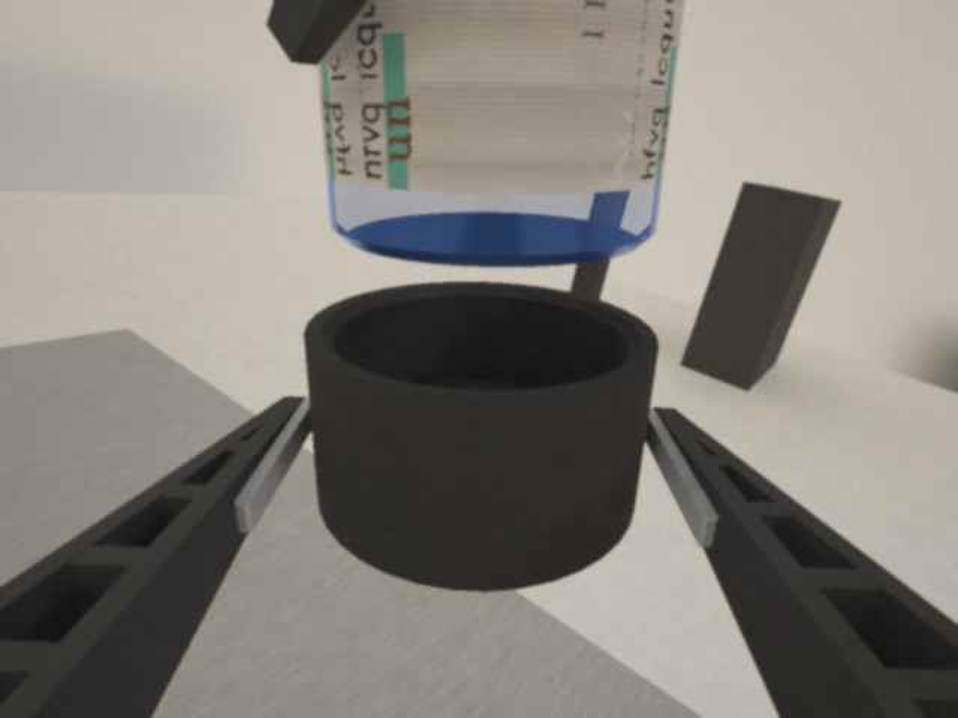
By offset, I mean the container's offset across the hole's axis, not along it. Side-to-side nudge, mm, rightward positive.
-1 mm

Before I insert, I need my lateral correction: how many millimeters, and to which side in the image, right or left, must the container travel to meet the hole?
1 mm, left

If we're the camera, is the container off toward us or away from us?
toward us

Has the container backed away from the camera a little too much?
No

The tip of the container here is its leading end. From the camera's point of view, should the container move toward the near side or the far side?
Toward the far side.
